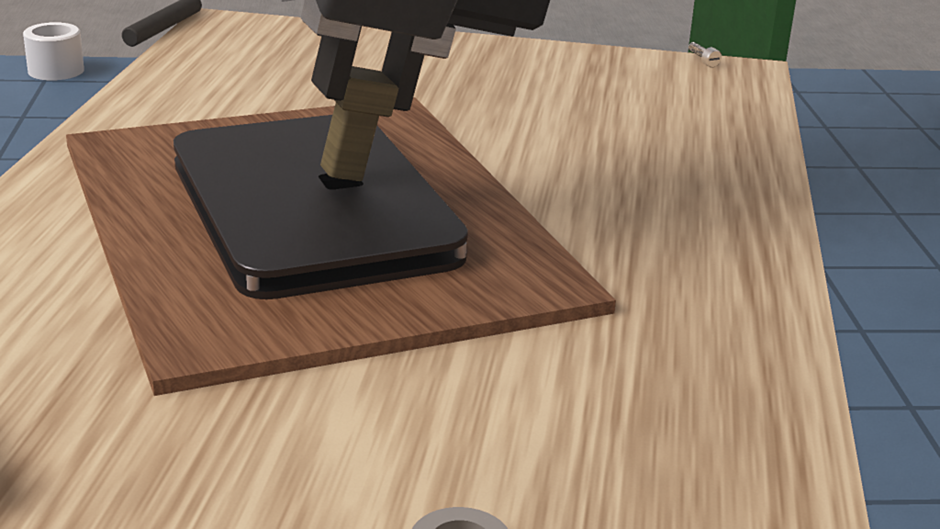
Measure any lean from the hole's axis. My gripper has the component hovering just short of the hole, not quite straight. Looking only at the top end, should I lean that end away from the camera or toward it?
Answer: Toward the camera.

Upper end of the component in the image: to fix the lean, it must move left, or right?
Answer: left
